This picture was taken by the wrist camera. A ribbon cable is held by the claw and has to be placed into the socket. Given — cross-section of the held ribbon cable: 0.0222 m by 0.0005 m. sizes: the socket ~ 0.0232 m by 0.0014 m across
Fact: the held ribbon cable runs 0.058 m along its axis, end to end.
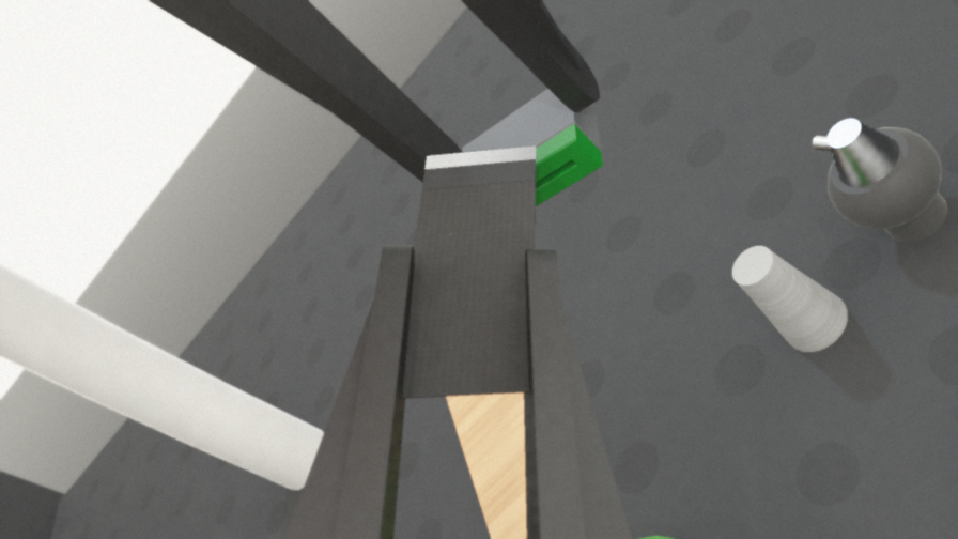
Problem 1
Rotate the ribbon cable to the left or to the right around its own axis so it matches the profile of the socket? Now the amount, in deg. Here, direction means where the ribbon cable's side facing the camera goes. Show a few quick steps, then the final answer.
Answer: Across its tip, its midline runs from (429, 156) to (533, 147)
Matched to the socket, that would run from (442, 176) to (522, 125)
So it's rolled about 31° to the right
=> left, 31°
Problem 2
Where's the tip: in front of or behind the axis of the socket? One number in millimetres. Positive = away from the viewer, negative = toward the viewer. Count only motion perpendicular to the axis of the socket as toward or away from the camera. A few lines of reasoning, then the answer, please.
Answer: Tip at (481, 152), socket at (529, 190)
Gap along the axis ≈ 0.7 mm
Pushed straight in, it lands at (481, 150)
Its miss has a component of 41.5 px toward the viewer
Scale that way ≈ 3.77 px/mm
Offset = 41.5 / 3.77 = 11.0 mm
=> -11.0
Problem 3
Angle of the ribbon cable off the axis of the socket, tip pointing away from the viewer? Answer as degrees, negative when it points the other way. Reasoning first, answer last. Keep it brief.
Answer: If it were straight, the ribbon cable would be seen about 38° from end-on
It's seen about 40° from end-on
Its tail end leans 40 - 38 = 2° away from the viewer, so its tip points toward the viewer
=> -2
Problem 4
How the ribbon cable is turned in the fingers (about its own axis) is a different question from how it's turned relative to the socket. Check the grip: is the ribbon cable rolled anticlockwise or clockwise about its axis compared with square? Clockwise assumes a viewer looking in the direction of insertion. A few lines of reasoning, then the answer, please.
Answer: Across its tip, its midline runs from (429, 156) to (533, 147)
Square in the fingers, that would run from (428, 148) to (533, 155)
So it's rolled about 11° anticlockwise
=> anticlockwise
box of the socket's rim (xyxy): [485, 160, 576, 218]
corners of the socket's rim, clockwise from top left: (485, 215), (571, 160), (576, 165), (489, 218)
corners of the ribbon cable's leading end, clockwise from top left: (429, 155), (533, 146), (533, 148), (429, 157)
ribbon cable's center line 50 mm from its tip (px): (464, 352)
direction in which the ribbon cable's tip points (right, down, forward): [0.06, -0.74, 0.67]
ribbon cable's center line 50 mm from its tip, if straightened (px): (476, 346)
